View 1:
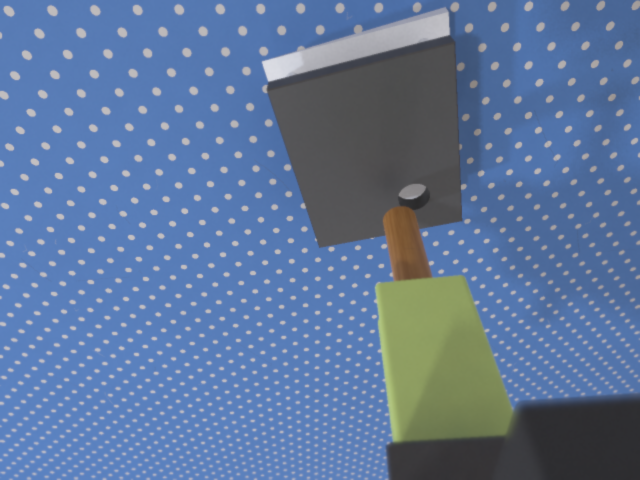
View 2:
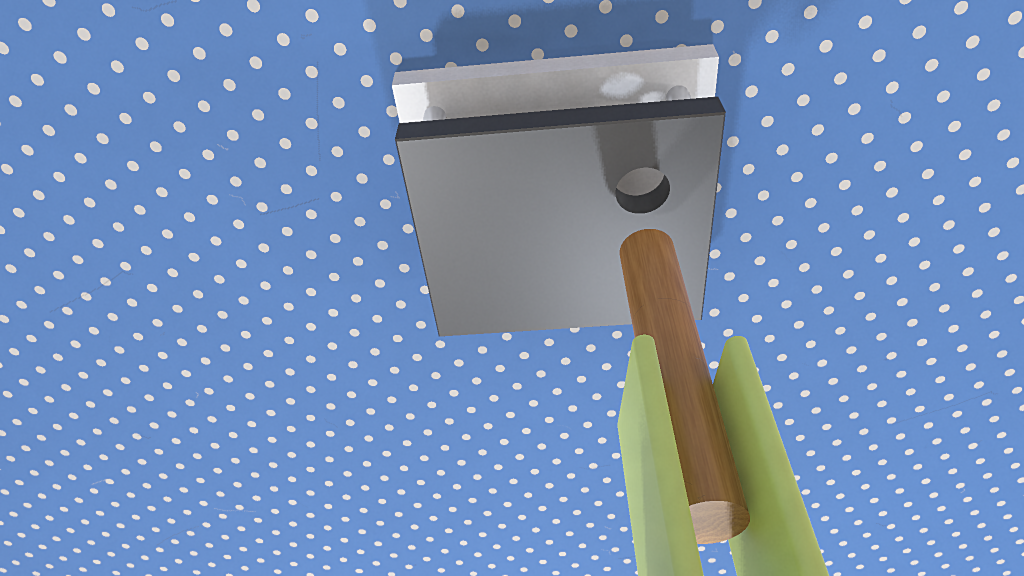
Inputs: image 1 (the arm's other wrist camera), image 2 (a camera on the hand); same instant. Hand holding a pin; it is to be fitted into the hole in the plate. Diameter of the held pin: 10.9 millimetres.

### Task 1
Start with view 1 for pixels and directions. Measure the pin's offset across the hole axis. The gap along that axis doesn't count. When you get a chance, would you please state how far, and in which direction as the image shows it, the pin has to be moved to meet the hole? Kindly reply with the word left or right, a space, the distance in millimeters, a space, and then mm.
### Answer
right 6.6 mm
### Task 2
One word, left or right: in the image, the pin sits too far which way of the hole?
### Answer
left
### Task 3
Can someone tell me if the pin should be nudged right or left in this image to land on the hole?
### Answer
It should be nudged right.
